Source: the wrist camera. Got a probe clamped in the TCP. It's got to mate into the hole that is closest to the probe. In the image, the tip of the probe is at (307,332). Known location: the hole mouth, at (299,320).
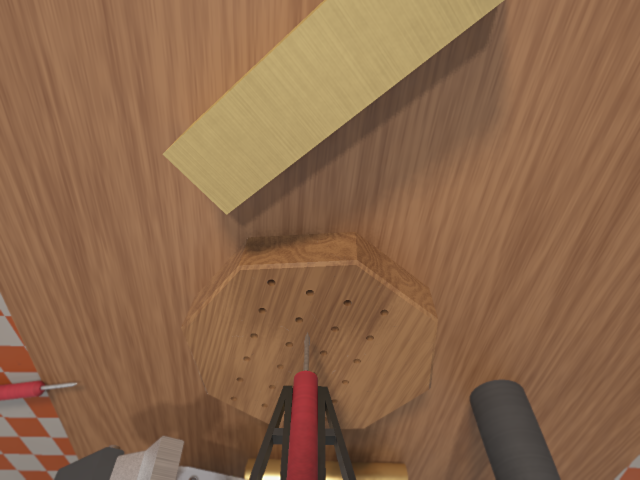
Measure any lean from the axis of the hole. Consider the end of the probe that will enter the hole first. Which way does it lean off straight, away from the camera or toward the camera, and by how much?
Away from the camera, 6°
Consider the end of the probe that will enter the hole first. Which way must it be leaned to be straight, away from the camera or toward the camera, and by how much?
Toward the camera, 6°
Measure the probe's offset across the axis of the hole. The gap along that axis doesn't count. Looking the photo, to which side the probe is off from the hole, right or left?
Right
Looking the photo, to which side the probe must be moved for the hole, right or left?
Left
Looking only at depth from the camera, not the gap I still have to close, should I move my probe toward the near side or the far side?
Toward the near side.
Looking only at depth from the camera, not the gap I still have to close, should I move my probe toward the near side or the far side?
Toward the near side.
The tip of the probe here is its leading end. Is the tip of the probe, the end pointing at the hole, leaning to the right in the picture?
No
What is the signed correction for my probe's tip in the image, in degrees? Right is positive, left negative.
2°
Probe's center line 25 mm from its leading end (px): (305,385)
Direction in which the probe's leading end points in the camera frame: [0.00, -0.47, 0.88]
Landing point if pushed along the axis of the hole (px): (308,323)
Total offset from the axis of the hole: 3.9 mm
